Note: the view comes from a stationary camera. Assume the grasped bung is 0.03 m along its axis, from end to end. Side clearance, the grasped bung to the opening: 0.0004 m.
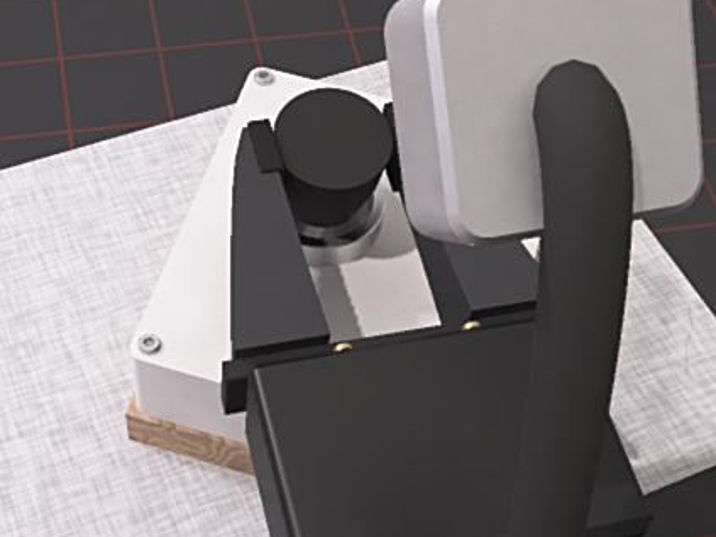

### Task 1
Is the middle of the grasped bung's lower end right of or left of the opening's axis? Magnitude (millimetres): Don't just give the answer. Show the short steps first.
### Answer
Lower end at (321, 192), opening at (320, 195)
Gap along the axis ≈ 2.0 mm
Pushed straight in, it lands at (320, 196)
Its miss has a component of 0.4 px right
Scale that way ≈ 3.15 px/mm
Offset = 0.4 / 3.15 = 0.1 mm
Answer: Right, 0.1 mm
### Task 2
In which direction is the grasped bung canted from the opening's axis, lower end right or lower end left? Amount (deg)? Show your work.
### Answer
Lower end at (321, 192)
30 mm back along its center line: (332, 137)
If it were straight, that would be at (329, 125)
The difference has a component of 4.5 px right
At about 3.42 px/mm, that's 4.5 / 3.42 = 1.3 mm
Its back end leans asin(1.3 / 30) = 2° that way, so its lower end points left
Answer: Left, 2 degrees
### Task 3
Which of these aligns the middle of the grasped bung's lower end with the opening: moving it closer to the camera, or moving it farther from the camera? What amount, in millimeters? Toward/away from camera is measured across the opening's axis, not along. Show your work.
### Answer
Lower end at (321, 192), opening at (320, 195)
Gap along the axis ≈ 2.0 mm
Pushed straight in, it lands at (320, 196)
Its miss has a component of 0.9 px closer to the camera
Scale that way ≈ 2.44 px/mm
Offset = 0.9 / 2.44 = 0.4 mm
Answer: Farther, 0.4 mm
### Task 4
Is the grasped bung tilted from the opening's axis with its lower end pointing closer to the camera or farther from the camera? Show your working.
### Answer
Lower end at (321, 192)
30 mm back along its center line: (332, 137)
If it were straight, that would be at (329, 125)
The difference has a component of 10.5 px closer to the camera
At about 2.54 px/mm, that's 10.5 / 2.54 = 4.1 mm
Its back end leans asin(4.1 / 30) = 8° that way, so its lower end points farther from the camera
Answer: Farther
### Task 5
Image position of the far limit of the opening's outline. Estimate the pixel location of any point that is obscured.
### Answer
(325, 155)
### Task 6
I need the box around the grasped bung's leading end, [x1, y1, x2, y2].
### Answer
[280, 157, 361, 227]
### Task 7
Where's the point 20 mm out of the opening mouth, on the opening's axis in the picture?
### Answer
(325, 152)
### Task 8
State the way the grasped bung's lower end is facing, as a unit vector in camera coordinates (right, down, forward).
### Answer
[-0.07, 0.40, 0.91]
